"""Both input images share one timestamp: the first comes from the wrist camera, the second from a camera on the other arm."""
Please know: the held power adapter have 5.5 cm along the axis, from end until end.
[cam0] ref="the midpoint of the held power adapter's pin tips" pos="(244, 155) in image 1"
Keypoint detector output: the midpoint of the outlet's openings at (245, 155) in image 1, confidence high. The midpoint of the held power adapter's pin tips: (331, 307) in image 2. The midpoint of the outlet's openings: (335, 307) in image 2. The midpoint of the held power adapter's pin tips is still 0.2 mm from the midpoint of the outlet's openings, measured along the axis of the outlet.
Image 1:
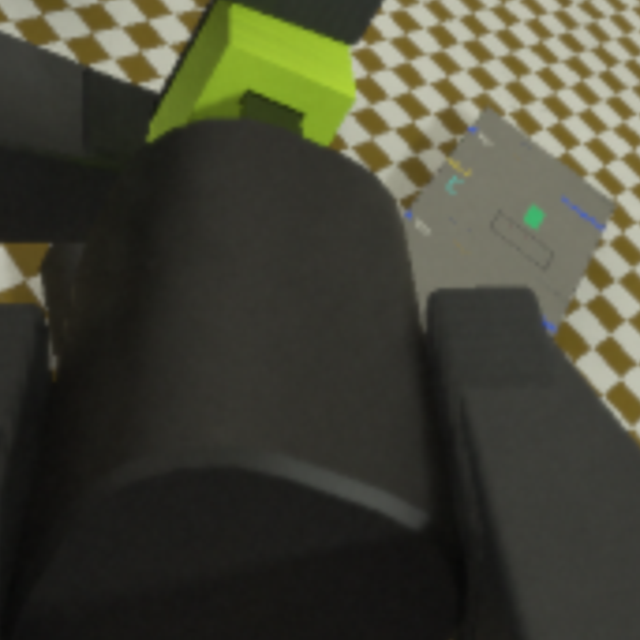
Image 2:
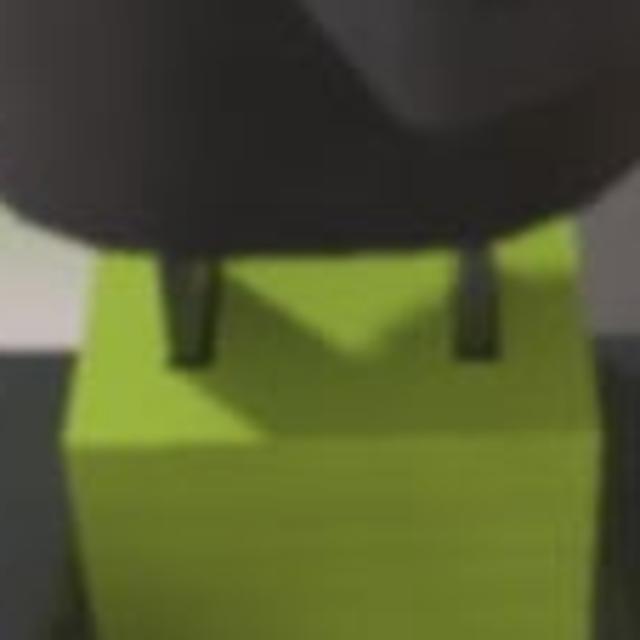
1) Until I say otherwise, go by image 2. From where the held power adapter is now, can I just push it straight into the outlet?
Yes. It's lined up and straight, so guide it straight in.
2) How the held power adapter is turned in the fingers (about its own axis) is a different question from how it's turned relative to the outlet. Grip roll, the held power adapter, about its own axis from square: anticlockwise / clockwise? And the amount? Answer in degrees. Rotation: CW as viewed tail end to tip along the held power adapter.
Clockwise, 28 deg
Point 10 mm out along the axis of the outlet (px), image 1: (243, 212)
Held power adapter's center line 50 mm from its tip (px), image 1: (235, 567)
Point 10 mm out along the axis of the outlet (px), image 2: (325, 141)
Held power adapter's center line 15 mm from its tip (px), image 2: (316, 50)
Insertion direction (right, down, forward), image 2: [0.02, 0.84, 0.54]
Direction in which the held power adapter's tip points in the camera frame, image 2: [0.02, 0.84, 0.54]
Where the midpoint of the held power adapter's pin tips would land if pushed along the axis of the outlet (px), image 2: (331, 310)
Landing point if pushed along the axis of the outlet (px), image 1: (244, 154)
